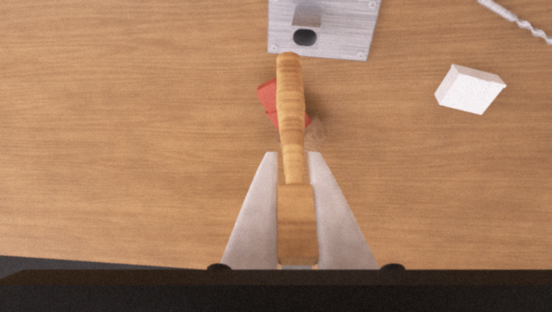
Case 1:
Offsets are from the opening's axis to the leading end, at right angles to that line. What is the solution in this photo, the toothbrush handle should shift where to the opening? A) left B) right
B

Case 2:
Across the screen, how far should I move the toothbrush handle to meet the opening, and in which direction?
7.2 mm to the right

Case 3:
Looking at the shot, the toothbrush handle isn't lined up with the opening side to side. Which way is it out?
Left

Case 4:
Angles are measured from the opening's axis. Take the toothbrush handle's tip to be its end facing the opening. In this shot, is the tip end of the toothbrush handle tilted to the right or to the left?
It's tilted to the left.

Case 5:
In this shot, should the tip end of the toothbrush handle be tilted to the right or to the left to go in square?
It should be tilted to the right.

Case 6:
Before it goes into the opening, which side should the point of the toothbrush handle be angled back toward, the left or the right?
It should be angled back toward the right.

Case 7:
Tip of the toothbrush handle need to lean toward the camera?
No

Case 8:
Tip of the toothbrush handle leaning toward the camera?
Yes
